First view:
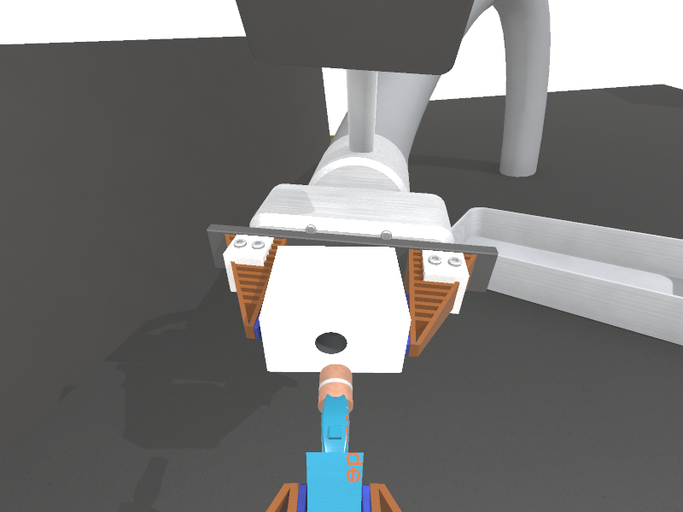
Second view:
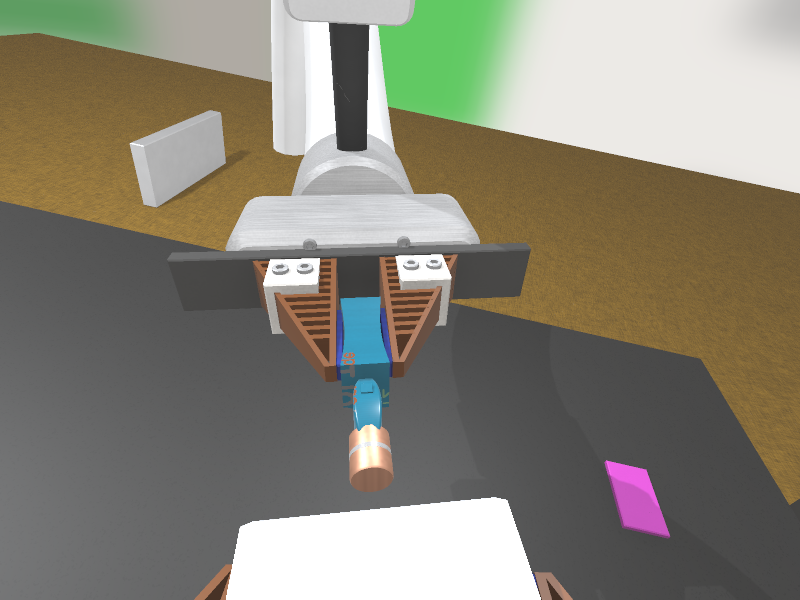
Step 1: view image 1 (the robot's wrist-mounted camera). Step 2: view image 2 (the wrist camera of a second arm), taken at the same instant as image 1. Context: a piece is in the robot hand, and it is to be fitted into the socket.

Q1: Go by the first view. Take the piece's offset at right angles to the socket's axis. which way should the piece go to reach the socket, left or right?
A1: left
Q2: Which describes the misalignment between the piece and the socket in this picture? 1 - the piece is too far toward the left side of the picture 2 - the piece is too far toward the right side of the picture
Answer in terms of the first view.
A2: 2
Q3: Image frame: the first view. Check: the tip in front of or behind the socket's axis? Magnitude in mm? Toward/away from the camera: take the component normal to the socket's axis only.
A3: behind, 1 mm
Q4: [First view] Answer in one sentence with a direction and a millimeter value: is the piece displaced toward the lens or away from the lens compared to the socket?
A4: It is displaced 1 mm away from the lens.
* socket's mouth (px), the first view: [331, 343]
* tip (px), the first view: [335, 373]
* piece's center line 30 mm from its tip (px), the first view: [334, 484]
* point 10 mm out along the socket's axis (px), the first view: [330, 369]
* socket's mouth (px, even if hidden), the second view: [384, 529]
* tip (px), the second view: [371, 480]
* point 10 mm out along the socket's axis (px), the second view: [380, 481]
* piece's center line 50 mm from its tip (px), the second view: [362, 333]
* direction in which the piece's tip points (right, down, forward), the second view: [0.12, 0.57, -0.82]
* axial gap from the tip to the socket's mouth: 11 mm
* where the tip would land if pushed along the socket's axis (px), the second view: [375, 532]
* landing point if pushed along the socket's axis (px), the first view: [336, 345]
